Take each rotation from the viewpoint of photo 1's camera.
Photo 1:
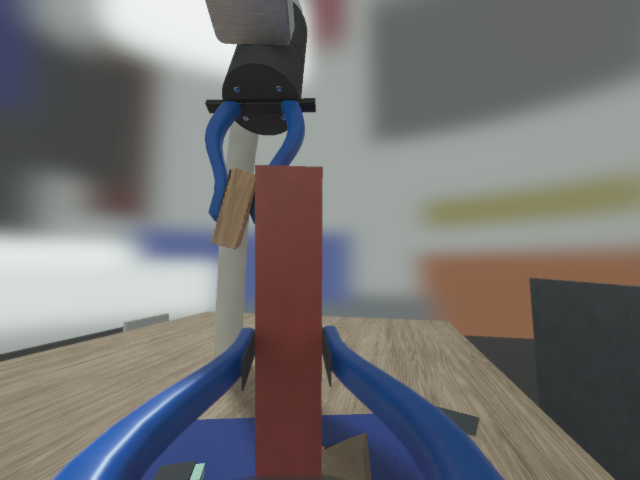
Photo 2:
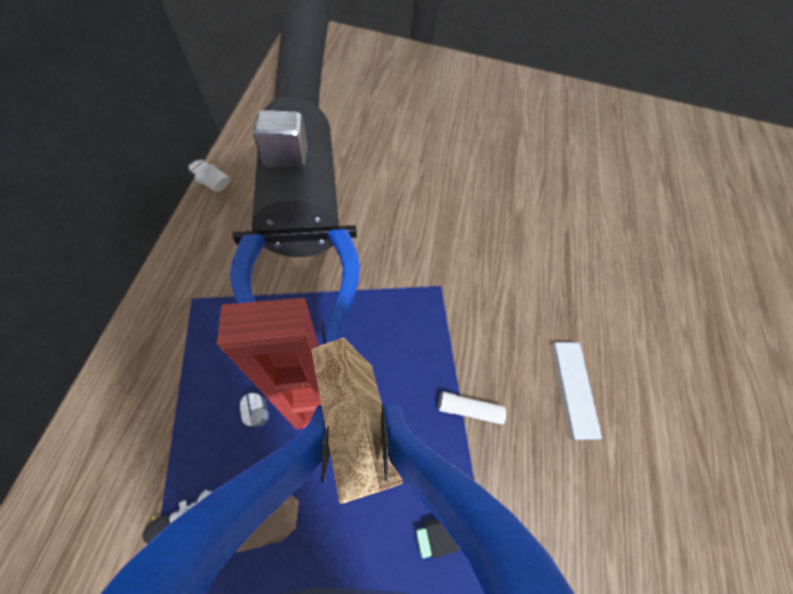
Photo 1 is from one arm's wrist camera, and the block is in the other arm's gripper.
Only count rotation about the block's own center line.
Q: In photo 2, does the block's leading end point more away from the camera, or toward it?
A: away
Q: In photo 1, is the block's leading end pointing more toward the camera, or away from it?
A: toward
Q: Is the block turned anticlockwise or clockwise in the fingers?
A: clockwise
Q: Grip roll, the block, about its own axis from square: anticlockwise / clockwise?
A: clockwise
